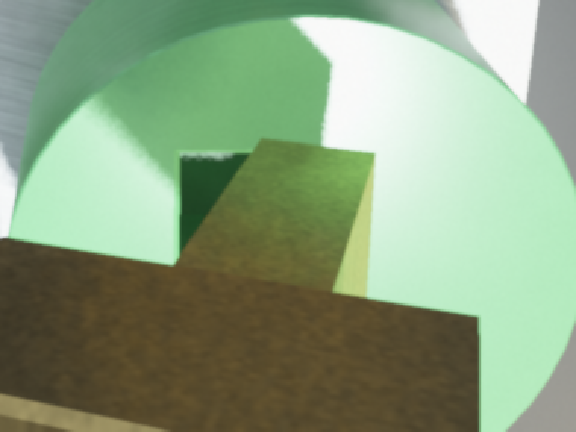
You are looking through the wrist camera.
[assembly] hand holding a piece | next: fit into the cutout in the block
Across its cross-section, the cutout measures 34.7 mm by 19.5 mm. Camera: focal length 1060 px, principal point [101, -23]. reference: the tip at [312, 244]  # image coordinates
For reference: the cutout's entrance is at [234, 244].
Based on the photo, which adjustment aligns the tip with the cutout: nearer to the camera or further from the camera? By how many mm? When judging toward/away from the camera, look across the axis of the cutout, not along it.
7.6 mm further
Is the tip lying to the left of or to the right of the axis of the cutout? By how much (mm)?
12.5 mm right
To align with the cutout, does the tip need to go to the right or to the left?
Left
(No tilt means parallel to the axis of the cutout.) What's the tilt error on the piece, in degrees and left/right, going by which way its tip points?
15° right
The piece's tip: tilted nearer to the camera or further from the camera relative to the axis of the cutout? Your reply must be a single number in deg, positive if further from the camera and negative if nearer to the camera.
14
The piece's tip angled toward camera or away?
away
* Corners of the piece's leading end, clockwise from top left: [267, 142], [370, 155], [357, 346], [258, 327]
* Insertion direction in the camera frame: [0.01, -0.31, 0.95]
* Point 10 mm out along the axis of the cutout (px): [241, 277]
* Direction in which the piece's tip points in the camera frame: [0.33, -0.13, 0.93]
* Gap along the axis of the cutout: 16.8 mm
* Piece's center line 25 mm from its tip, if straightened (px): [345, 345]
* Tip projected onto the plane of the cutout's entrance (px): [295, 190]
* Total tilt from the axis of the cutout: 21 degrees
